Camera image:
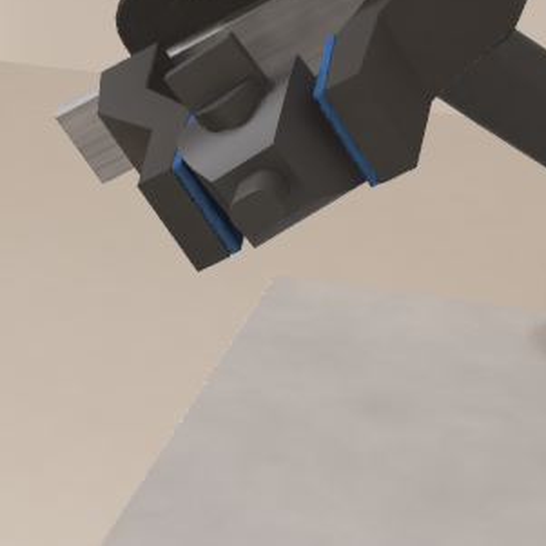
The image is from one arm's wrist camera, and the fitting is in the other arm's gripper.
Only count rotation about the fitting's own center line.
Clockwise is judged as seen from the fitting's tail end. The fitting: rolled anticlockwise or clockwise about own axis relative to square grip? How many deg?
Clockwise, 5°
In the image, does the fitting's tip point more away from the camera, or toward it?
Toward
